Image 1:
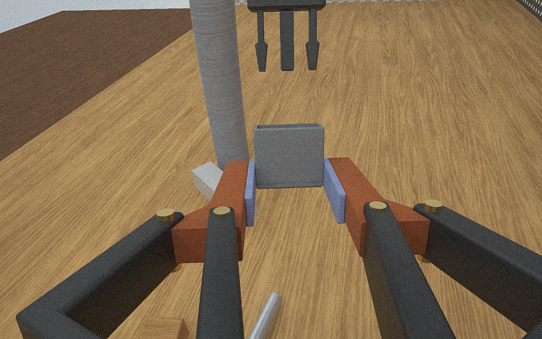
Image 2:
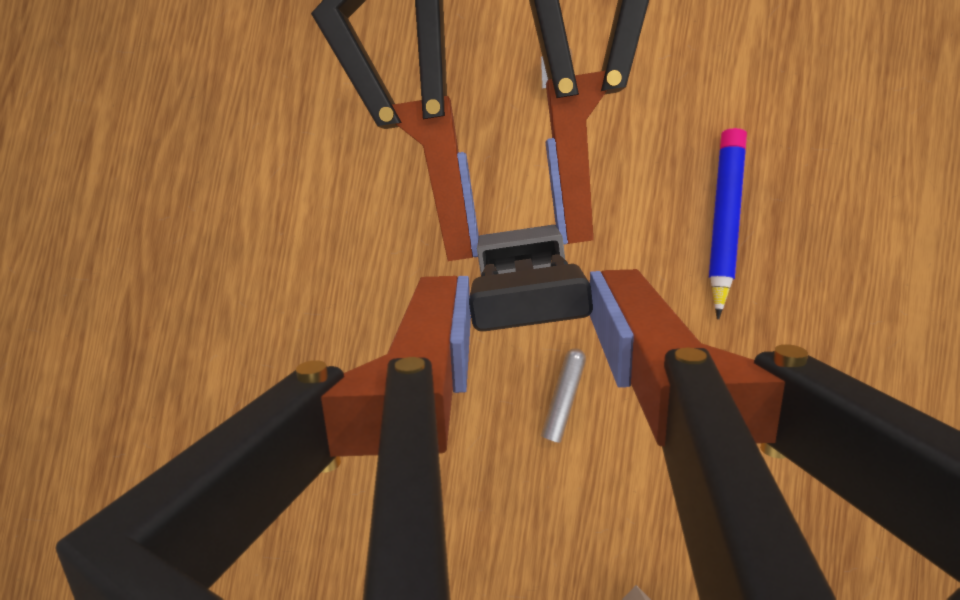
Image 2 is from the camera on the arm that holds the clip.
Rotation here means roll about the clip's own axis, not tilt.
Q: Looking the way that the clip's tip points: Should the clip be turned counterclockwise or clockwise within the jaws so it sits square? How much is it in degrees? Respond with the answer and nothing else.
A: Clockwise, 6°
